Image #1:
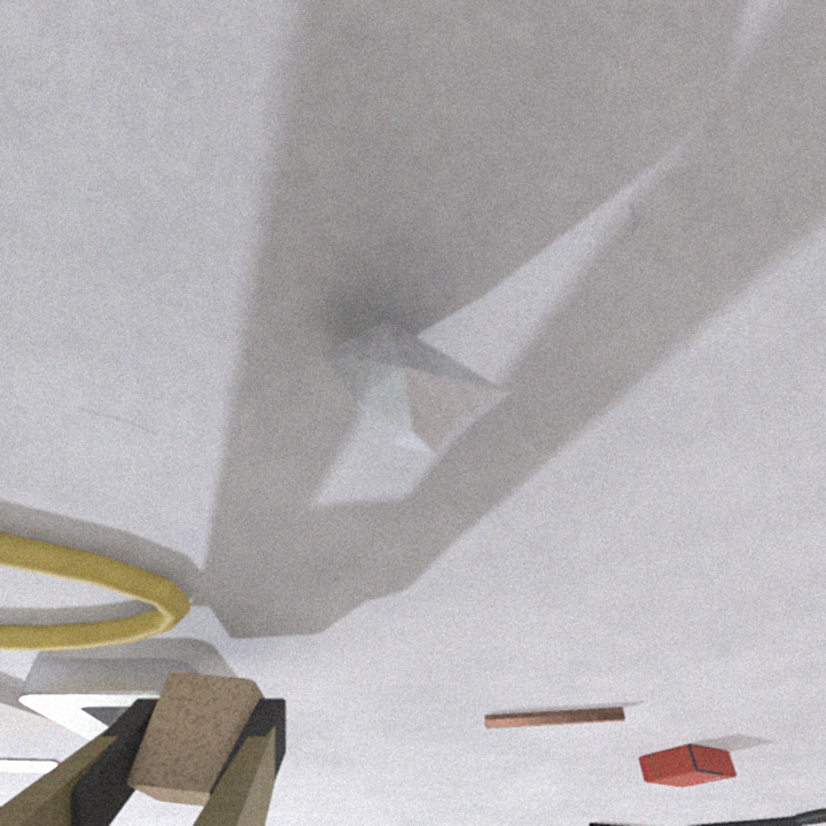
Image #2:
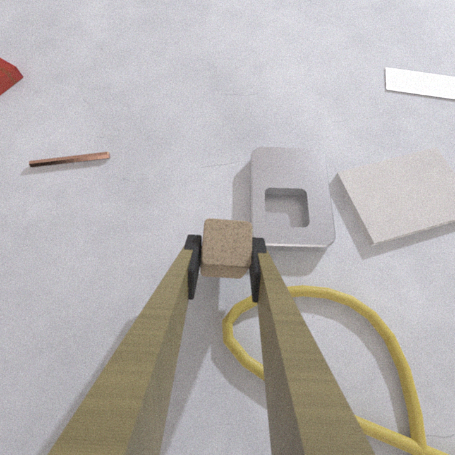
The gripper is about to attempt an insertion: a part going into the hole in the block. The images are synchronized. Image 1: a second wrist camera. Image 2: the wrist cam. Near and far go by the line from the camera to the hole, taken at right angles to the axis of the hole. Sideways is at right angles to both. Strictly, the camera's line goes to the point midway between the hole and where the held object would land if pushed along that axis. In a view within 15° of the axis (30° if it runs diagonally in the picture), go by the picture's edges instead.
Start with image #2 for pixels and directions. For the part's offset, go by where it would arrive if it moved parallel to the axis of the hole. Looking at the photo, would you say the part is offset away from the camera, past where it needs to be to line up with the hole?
No
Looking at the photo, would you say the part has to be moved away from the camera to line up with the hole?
Yes
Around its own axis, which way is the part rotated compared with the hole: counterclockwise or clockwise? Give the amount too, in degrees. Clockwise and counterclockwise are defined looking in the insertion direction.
clockwise, 1°
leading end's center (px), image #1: (222, 689)
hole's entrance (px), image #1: (134, 718)
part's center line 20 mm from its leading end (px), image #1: (188, 795)
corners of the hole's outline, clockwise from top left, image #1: (75, 706), (160, 705), (188, 728), (111, 729)
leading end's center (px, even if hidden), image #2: (222, 256)
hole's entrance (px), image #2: (286, 206)
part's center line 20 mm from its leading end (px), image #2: (227, 242)
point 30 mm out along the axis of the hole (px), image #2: (301, 173)
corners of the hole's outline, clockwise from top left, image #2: (264, 187), (306, 188), (310, 227), (265, 226)
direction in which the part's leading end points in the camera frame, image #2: [-0.11, 0.37, 0.92]
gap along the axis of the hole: 1.1 mm
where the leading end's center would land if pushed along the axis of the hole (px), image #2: (222, 257)
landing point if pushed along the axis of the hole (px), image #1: (223, 684)
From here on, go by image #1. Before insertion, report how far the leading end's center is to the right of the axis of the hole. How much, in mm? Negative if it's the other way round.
+18.0
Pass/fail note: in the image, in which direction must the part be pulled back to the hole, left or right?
Left
